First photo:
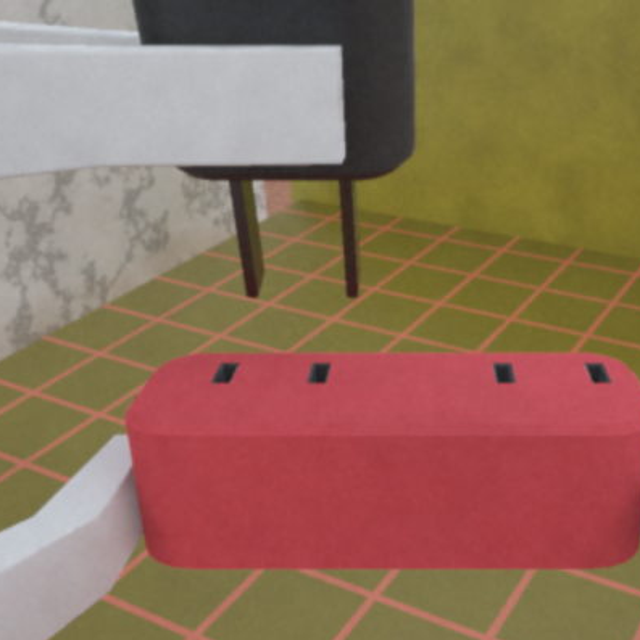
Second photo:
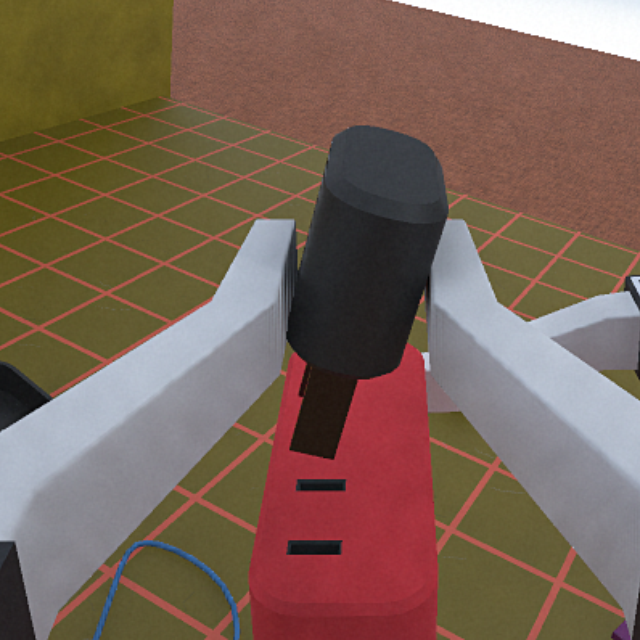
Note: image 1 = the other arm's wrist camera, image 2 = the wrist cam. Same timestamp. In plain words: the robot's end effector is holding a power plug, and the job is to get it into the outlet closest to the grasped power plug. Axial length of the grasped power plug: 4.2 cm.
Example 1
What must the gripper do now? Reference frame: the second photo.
Swing the power plug's tail end 15° left, pivoting on its tip. Shift the power plug 5.1 mm toward the camera. Then push it straight in.
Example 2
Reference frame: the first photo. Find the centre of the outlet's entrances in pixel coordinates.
(272, 372)
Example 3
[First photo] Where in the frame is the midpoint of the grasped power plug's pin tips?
(305, 286)
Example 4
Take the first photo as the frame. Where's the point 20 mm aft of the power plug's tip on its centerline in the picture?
(289, 136)
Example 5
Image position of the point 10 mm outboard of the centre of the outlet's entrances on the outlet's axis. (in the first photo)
(266, 301)
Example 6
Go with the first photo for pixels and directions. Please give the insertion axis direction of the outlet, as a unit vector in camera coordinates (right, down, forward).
[0.00, 0.89, 0.45]
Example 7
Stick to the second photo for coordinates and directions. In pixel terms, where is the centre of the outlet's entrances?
(317, 514)
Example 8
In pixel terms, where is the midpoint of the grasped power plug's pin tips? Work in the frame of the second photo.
(315, 425)
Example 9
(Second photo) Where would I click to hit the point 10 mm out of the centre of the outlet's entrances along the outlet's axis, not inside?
(315, 459)
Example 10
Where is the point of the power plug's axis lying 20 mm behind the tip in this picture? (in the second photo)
(348, 308)
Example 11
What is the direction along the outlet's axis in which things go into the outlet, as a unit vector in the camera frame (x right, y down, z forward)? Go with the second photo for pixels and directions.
[-0.01, 0.92, 0.39]
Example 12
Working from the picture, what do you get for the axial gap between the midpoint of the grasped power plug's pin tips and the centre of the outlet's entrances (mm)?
12.0
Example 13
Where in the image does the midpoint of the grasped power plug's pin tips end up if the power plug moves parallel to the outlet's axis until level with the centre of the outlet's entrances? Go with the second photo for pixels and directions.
(317, 490)
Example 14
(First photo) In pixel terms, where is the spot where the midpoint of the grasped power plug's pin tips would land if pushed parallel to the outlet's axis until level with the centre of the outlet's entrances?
(310, 371)
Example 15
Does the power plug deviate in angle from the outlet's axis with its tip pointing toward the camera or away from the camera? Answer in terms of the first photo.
Away
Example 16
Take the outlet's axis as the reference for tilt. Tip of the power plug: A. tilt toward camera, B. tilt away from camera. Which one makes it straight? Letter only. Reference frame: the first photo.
A
